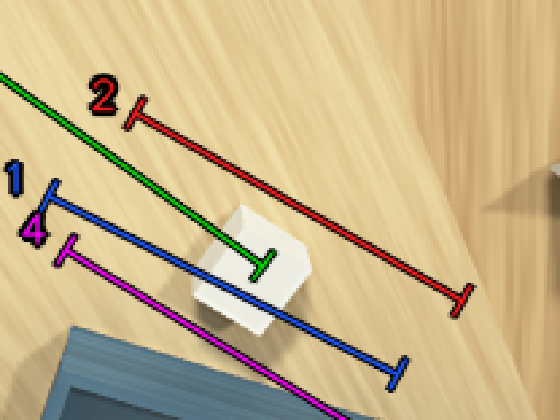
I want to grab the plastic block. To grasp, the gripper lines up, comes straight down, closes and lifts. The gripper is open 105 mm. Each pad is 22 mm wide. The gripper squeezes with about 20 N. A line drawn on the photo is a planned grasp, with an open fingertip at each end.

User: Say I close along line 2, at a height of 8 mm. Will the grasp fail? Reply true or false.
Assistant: true
